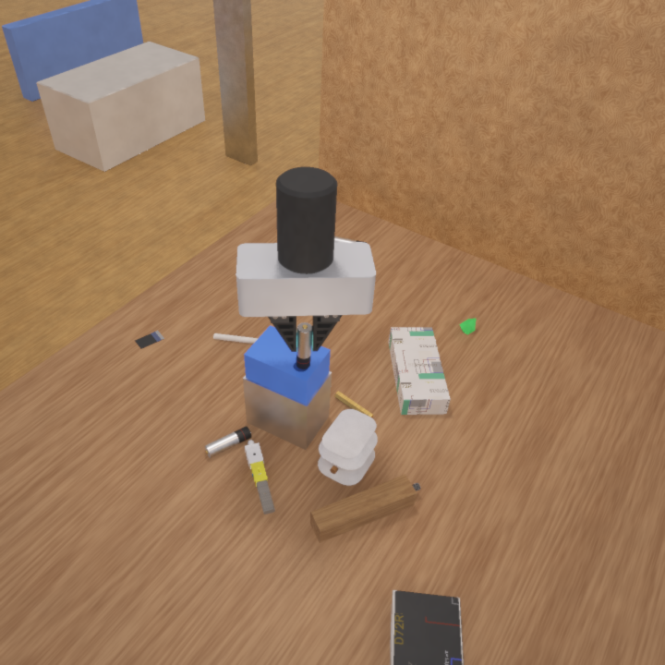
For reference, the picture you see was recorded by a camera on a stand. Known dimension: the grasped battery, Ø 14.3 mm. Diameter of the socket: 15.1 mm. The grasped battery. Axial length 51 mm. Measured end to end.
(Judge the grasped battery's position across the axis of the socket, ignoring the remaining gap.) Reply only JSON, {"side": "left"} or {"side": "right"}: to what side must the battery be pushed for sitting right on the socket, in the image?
{"side": "left"}
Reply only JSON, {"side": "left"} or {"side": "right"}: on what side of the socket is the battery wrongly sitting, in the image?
{"side": "right"}
